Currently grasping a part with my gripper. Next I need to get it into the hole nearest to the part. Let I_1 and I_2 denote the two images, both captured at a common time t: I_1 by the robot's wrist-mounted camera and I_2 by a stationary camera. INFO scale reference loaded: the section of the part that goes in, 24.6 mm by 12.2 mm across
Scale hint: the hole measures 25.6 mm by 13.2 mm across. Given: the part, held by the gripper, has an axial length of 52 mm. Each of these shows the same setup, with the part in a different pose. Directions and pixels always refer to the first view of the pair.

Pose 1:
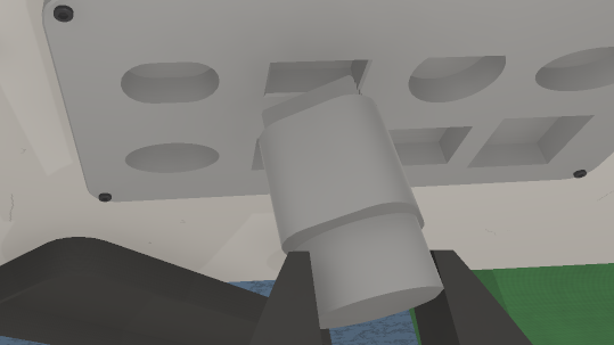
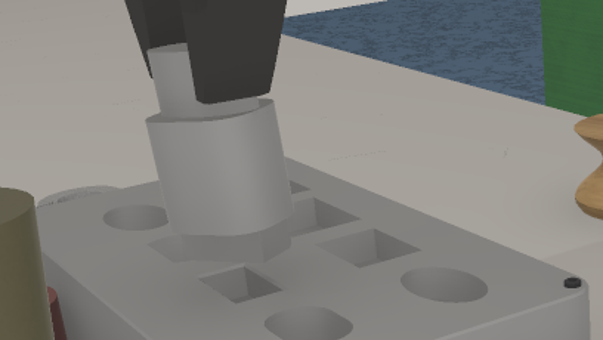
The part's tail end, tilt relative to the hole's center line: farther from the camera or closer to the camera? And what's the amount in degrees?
closer, 1°
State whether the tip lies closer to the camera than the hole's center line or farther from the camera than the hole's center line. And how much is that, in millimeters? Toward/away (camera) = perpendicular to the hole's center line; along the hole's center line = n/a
closer, 0.8 mm
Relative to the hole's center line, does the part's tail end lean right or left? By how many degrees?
right, 3°
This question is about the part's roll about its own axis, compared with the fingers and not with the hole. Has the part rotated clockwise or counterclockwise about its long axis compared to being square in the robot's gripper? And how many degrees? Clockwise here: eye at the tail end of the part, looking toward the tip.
counterclockwise, 30°

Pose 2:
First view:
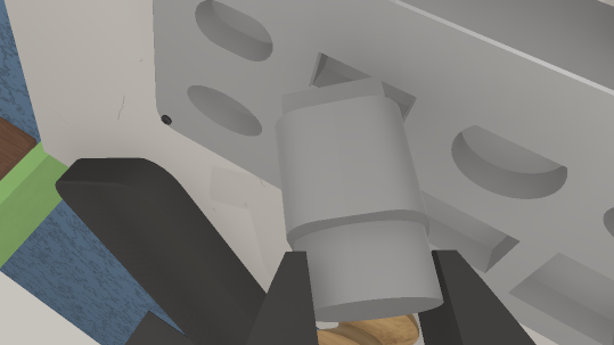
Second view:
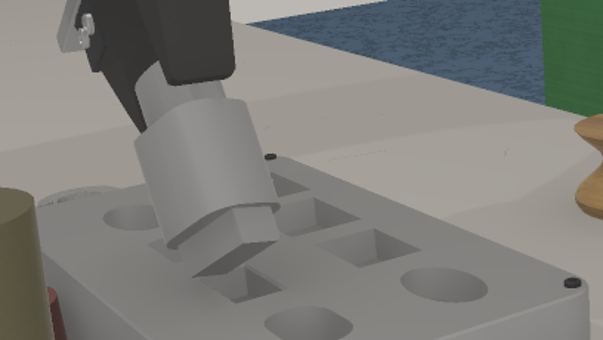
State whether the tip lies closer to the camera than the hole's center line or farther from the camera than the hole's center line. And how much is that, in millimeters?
closer, 1.9 mm
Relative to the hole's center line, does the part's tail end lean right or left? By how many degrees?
right, 34°
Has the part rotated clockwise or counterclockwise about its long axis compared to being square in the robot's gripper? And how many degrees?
counterclockwise, 20°

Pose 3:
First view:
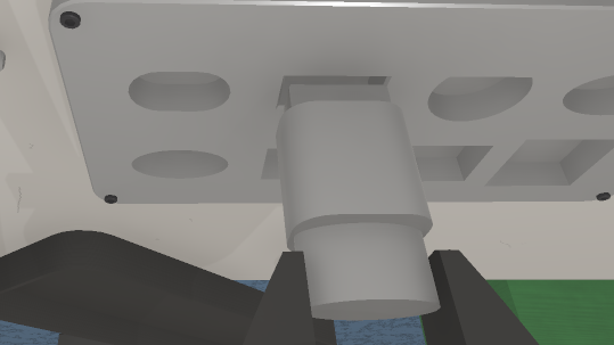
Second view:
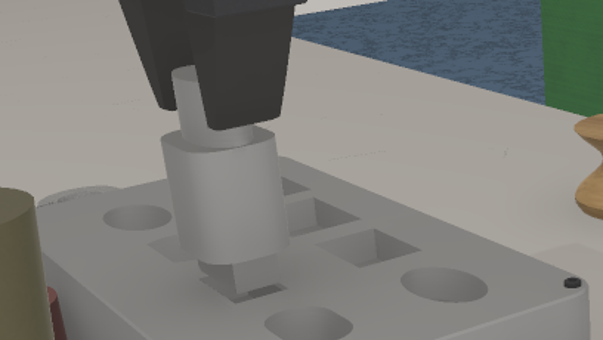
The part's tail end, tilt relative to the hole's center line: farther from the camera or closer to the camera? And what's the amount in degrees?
0°
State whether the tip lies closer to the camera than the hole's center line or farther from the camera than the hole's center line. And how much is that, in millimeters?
0.0 mm
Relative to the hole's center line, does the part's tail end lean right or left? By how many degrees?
0°
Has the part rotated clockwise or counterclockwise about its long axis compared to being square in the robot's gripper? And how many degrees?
0°

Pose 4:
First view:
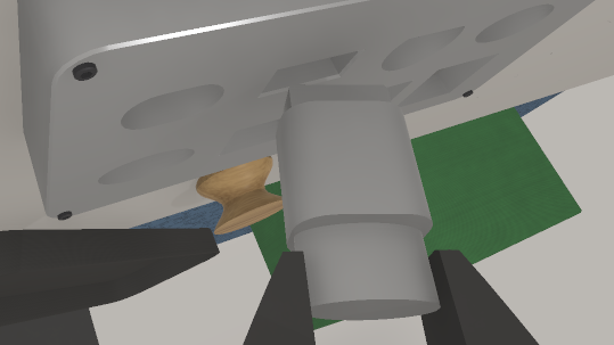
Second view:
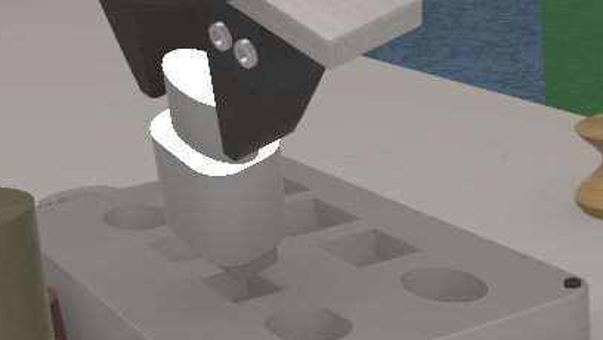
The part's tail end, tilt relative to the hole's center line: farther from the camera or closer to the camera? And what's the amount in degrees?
closer, 19°
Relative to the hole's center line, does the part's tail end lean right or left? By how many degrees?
left, 14°
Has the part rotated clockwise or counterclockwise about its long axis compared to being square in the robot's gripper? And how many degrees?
0°

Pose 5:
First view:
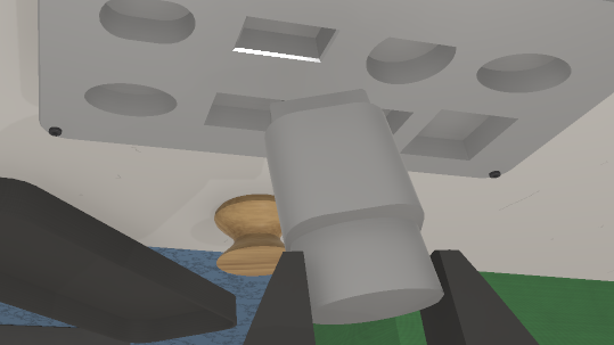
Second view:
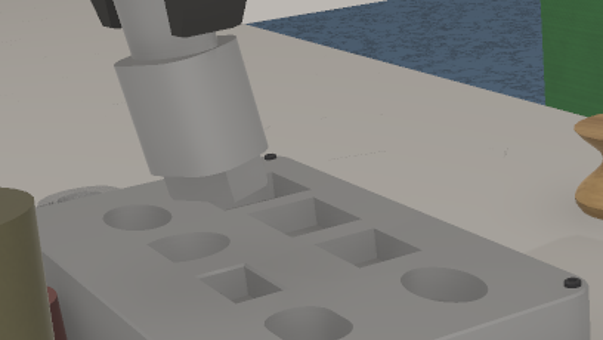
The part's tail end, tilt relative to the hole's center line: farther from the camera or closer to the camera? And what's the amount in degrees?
closer, 6°
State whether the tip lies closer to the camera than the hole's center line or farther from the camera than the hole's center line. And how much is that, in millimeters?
farther, 3.3 mm
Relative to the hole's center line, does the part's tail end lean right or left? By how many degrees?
right, 6°
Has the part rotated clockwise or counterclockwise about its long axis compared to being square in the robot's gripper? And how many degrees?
counterclockwise, 9°

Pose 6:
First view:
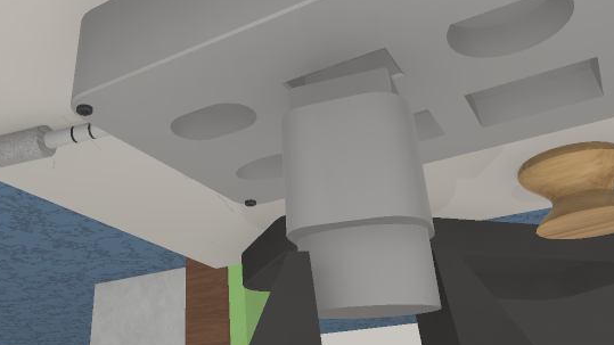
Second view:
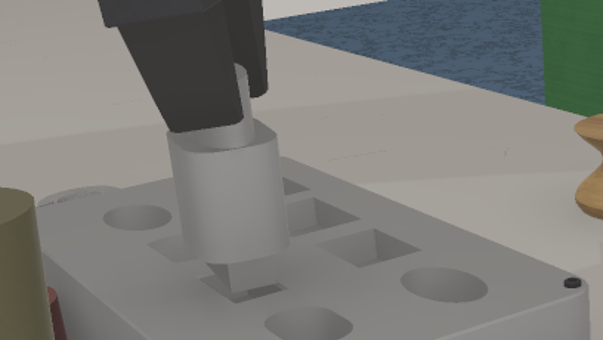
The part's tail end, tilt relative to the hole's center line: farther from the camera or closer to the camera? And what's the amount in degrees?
farther, 1°
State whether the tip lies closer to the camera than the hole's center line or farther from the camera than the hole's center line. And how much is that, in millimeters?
farther, 0.4 mm
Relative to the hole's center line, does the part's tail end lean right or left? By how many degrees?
left, 2°
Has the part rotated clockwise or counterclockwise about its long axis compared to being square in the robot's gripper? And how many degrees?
counterclockwise, 29°
